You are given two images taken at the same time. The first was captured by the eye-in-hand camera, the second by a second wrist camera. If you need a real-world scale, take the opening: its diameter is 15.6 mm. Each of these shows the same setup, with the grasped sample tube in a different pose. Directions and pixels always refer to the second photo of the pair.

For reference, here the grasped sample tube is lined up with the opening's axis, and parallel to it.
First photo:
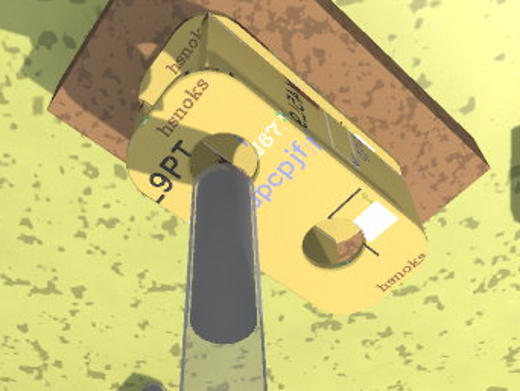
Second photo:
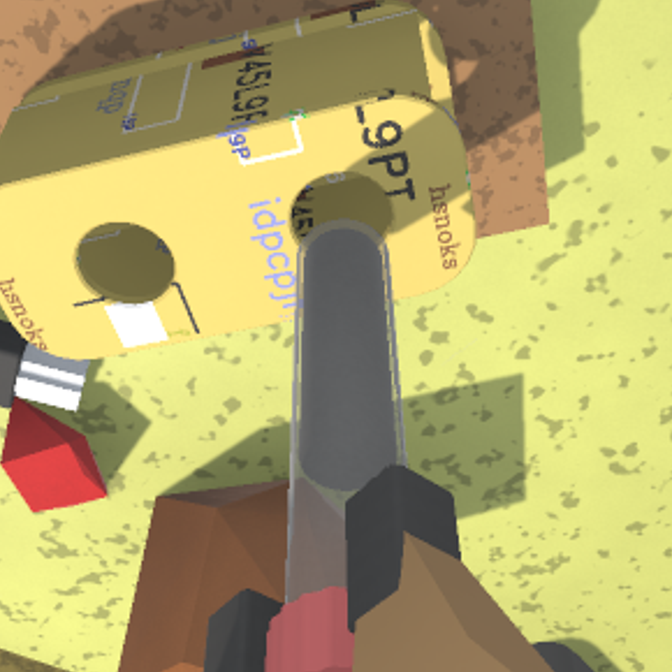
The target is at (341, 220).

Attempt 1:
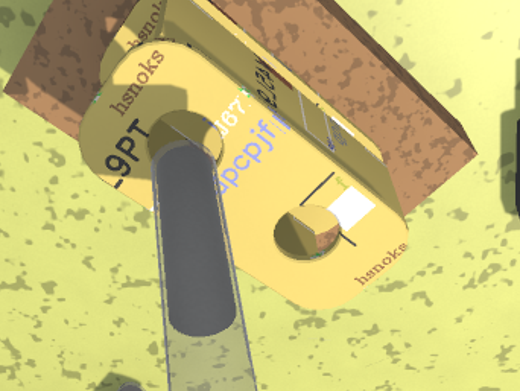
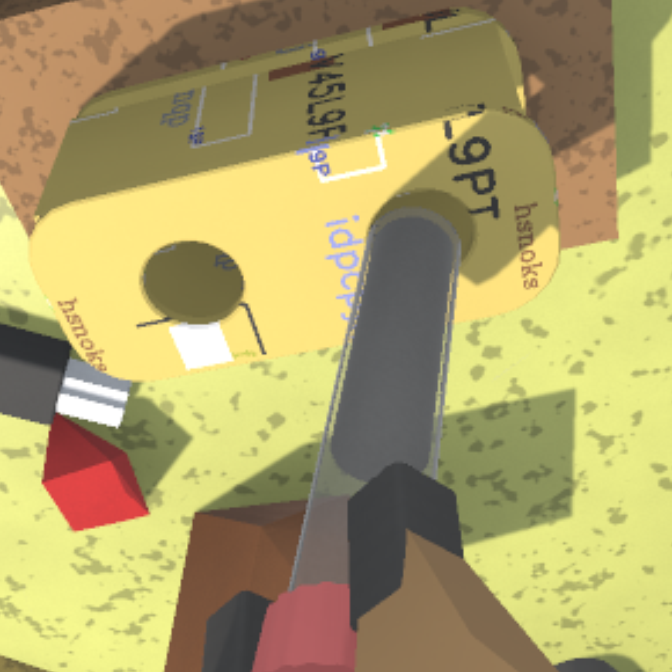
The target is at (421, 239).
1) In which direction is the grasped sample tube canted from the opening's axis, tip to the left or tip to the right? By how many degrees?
right, 9°
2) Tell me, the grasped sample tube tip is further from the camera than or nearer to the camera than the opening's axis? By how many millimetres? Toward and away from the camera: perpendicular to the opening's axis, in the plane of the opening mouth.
nearer, 1.7 mm

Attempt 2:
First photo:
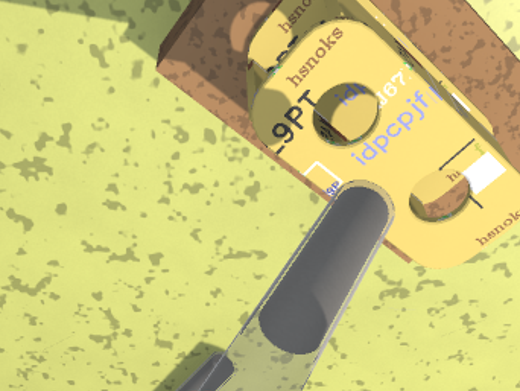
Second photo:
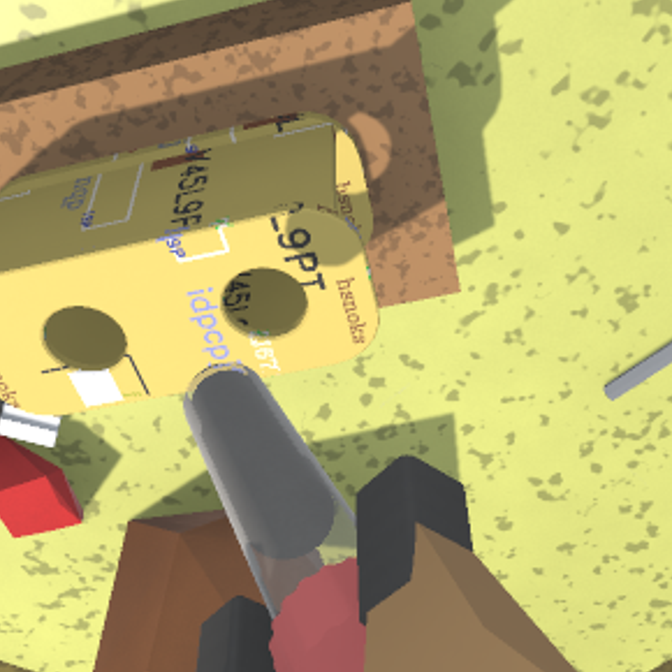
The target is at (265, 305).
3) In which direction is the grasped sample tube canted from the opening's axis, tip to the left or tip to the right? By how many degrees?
left, 14°
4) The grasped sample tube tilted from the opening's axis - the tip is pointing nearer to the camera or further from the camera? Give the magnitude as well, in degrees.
further, 23°
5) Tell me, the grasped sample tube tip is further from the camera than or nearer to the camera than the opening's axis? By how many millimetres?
nearer, 2.3 mm

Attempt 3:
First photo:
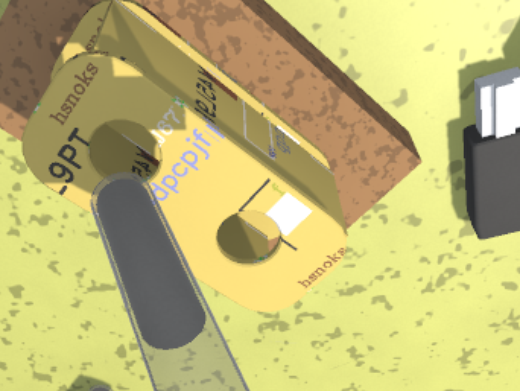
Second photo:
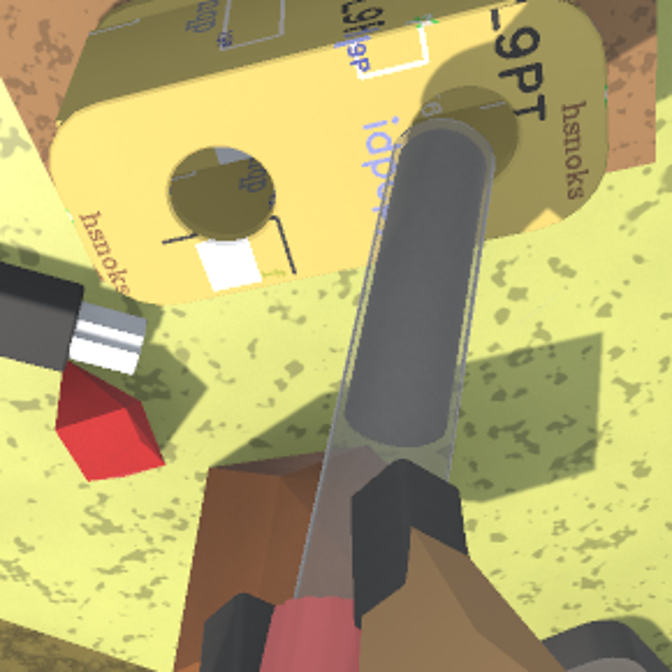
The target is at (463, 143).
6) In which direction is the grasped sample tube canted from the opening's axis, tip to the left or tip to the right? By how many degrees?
right, 15°
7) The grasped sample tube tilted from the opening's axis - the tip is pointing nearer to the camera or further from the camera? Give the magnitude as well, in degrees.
nearer, 11°
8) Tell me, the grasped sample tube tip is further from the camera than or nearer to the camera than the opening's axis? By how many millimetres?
nearer, 4.1 mm

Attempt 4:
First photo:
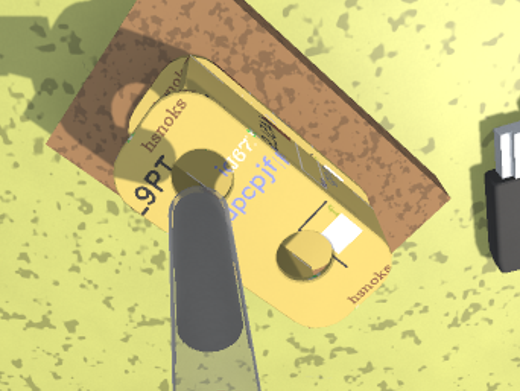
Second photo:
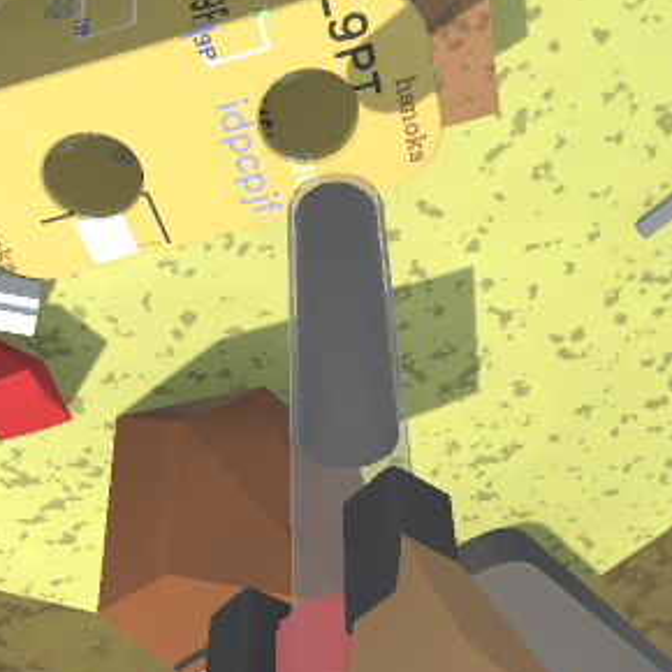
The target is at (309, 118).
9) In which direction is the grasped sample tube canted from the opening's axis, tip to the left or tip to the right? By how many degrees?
right, 5°
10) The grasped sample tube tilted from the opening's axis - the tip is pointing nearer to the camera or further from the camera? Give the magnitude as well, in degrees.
nearer, 1°
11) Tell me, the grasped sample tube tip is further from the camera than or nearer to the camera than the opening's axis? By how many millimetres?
further, 1.2 mm

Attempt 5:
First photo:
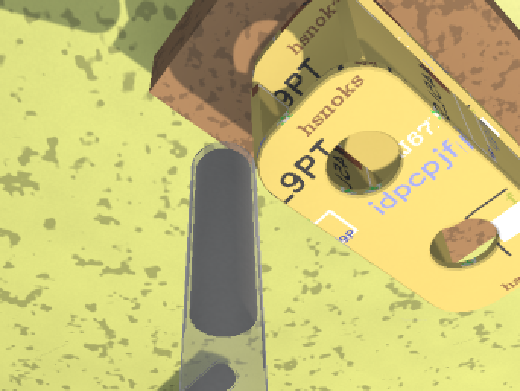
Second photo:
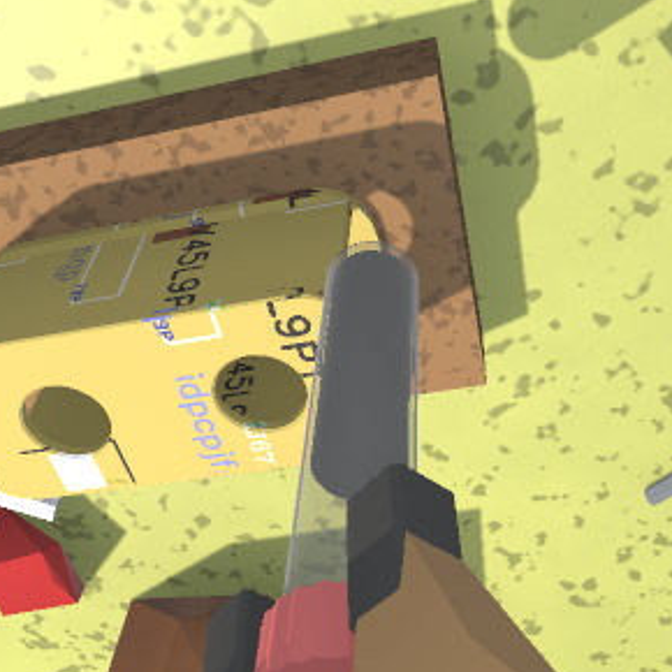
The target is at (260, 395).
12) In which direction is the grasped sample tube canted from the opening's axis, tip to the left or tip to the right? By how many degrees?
0°
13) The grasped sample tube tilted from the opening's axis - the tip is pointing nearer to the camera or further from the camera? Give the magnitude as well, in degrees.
0°
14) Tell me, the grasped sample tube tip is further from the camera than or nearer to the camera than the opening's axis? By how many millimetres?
nearer, 25.2 mm
